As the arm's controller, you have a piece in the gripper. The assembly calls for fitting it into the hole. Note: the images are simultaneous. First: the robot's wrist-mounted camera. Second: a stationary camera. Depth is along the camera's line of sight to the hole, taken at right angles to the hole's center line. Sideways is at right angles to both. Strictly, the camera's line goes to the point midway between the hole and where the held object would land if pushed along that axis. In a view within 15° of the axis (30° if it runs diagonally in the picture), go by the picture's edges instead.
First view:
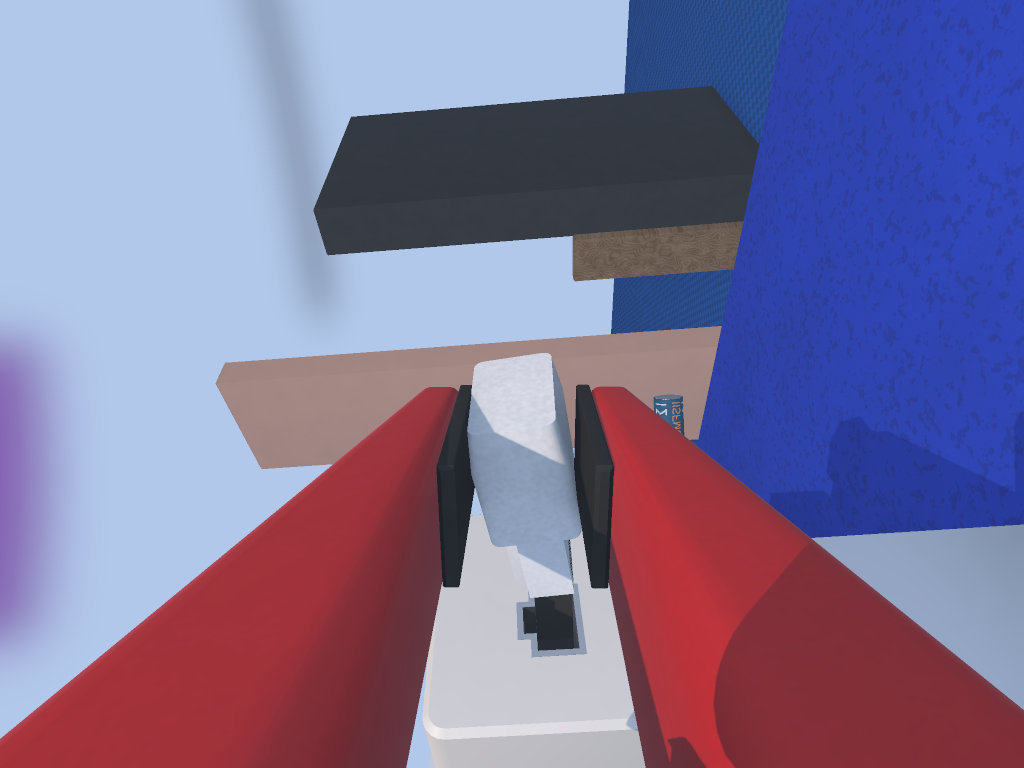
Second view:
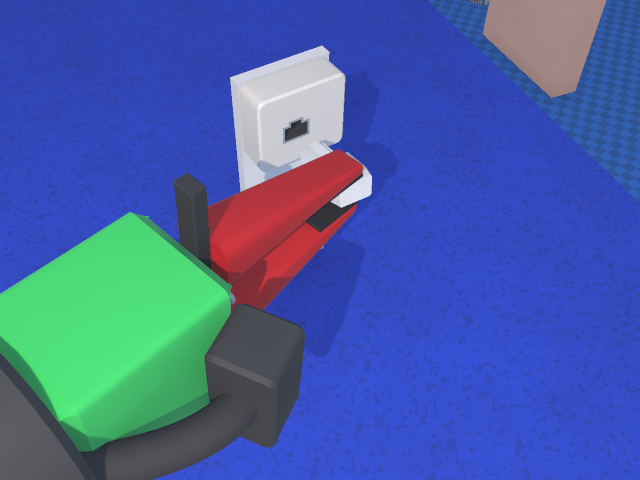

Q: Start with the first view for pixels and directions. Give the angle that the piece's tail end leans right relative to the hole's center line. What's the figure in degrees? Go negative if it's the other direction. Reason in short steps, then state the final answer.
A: Tip at (551, 565)
30 mm back along its center line: (517, 414)
If it were straight, that would be at (542, 410)
The difference has a component of 25.9 px left
At about 7.74 px/mm, that's 25.9 / 7.74 = 3.3 mm
Its tail end leans asin(3.3 / 30) = 6° that way, so its tip points right
=> -6

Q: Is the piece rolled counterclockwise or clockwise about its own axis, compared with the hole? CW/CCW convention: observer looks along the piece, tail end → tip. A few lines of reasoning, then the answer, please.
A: Across its tip, its midline runs from (523, 568) to (579, 562)
Matched to the hole, that would run from (523, 569) to (579, 561)
So it's rolled about 2° clockwise
=> Clockwise

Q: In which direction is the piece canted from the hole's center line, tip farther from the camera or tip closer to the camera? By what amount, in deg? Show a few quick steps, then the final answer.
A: Tip at (551, 565)
30 mm back along its center line: (517, 414)
If it were straight, that would be at (542, 410)
The difference has a component of 0.7 px closer to the camera
At about 4.64 px/mm, that's 0.7 / 4.64 = 0.2 mm
Its tail end leans asin(0.2 / 30) = 0° that way
=> 0°

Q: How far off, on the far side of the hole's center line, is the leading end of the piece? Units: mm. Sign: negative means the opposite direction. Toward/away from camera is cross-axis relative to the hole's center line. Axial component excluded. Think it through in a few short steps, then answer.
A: The first view: tip at (551, 565), hole at (555, 618)
The second view: tip at (311, 152), hole at (296, 131)
Let g be the gap along the axis, d the offset away from the first view's camera, and s the offset to the right in the first view
s ≈ -0.3 mm
In the first view it looks 7.7 mm out along the axis: 0.58 g + 0.82 d = 7.7
In the second view it looks -1.6 mm across the axis (right is positive): 0.82 d - 0.57 s = -1.6
Solving: g = 16.3 mm, d = -2.2 mm
=> -2.2

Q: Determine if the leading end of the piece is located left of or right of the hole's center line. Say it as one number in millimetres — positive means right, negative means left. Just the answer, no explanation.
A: -0.3

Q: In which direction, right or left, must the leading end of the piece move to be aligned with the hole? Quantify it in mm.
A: 0.3 mm right
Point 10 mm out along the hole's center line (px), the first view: (553, 580)
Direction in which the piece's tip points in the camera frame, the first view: [0.19, 0.81, 0.55]
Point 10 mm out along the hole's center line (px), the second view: (308, 143)
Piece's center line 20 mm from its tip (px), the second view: (337, 174)
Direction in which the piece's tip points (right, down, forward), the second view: [-0.54, -0.55, 0.64]
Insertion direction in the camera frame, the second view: [-0.54, -0.63, 0.56]
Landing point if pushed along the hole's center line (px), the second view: (292, 132)
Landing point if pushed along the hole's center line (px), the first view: (554, 629)

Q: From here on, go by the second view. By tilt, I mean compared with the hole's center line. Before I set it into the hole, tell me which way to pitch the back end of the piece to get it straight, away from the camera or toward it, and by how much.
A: Away from the camera by 5°

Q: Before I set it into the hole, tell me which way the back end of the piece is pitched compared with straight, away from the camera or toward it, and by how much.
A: Toward the camera by 5°

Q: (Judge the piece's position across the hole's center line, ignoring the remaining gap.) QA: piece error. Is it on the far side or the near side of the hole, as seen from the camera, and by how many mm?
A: Near side, 1.5 mm

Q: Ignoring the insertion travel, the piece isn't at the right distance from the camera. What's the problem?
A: It's too close to the camera.
